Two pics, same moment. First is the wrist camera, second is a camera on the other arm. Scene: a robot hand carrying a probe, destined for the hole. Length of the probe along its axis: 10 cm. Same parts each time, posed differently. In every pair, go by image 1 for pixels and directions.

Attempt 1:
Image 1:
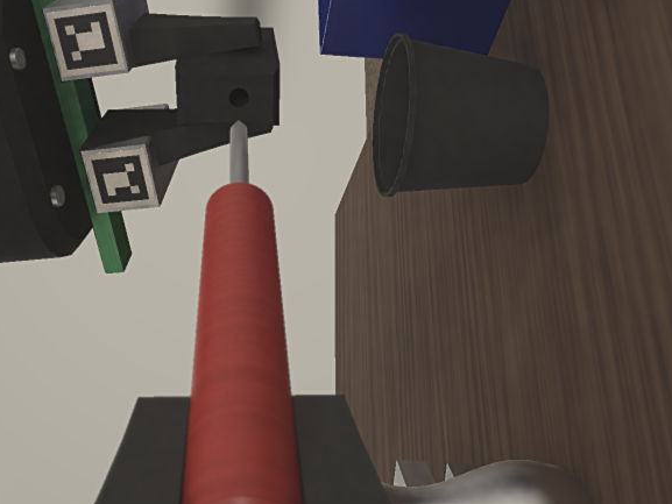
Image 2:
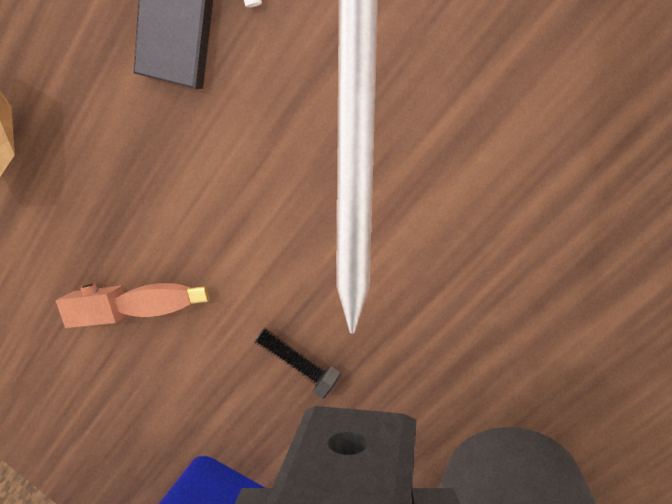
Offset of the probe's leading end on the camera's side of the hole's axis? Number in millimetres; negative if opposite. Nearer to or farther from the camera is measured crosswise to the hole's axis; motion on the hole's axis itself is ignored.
-0.3
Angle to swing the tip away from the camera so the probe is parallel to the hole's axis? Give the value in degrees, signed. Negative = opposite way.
0
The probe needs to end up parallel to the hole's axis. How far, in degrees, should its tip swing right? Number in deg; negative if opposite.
0
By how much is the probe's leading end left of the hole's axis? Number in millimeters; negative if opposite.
+0.1
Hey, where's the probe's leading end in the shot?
[238, 121]
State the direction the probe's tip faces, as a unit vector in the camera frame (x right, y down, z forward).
[-0.01, -0.41, 0.91]

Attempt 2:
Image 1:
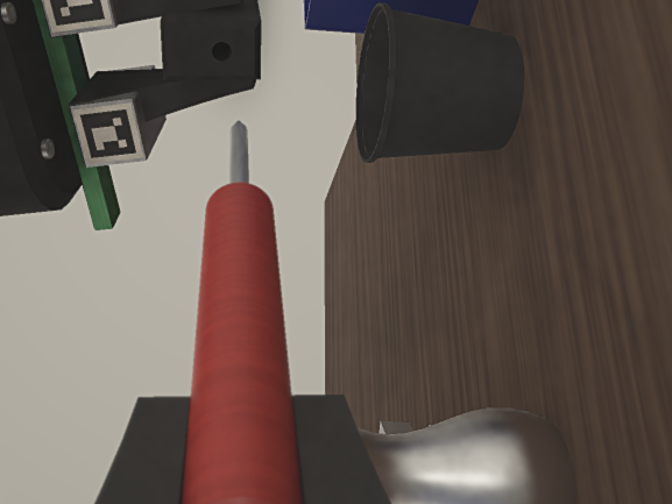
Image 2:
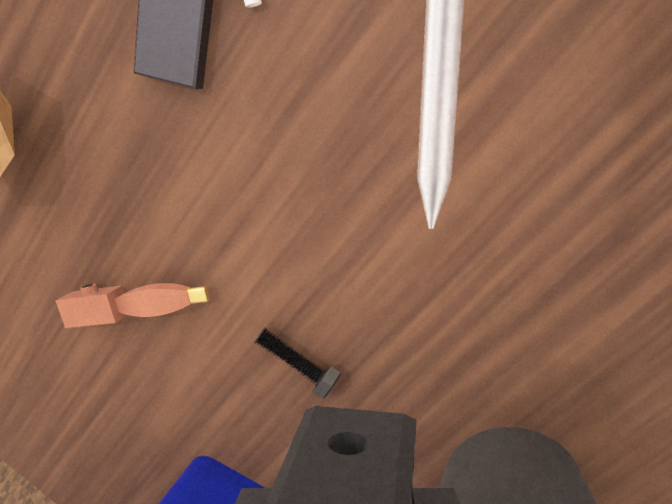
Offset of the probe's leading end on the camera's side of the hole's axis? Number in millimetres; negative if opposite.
-8.0
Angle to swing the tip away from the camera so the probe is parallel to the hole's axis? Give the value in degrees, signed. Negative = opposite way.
0
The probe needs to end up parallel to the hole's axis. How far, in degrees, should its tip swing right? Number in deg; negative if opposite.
-1
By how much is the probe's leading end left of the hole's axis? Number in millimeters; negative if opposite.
-3.6
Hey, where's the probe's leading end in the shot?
[238, 121]
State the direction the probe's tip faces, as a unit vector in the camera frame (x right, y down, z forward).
[-0.01, -0.41, 0.91]
